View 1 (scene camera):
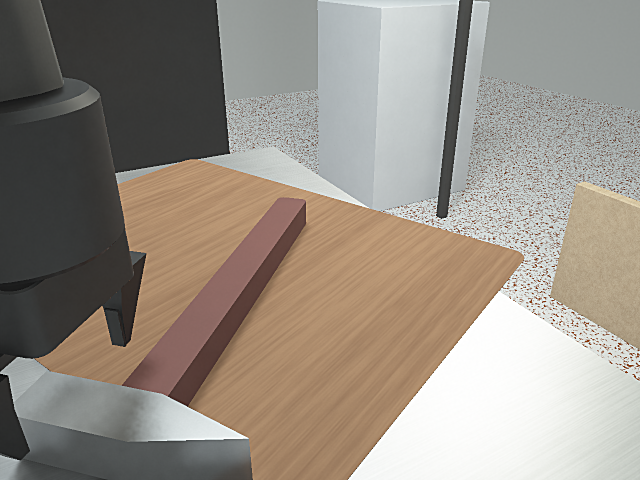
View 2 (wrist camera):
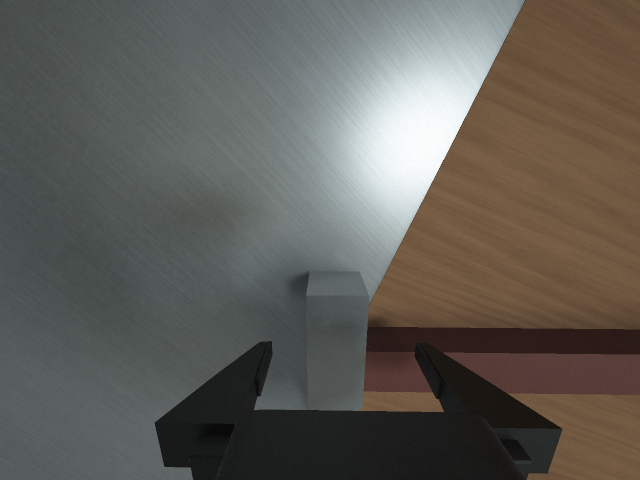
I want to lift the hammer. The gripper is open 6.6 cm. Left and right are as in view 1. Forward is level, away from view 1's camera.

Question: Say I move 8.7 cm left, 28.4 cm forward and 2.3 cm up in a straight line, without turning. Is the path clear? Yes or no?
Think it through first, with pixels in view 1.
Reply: Path of the gripper's tip: (76, 391) to (102, 148)
Height above the table: 3.1 cm to 5.4 cm
Nothing is in the way.
Answer: Yes
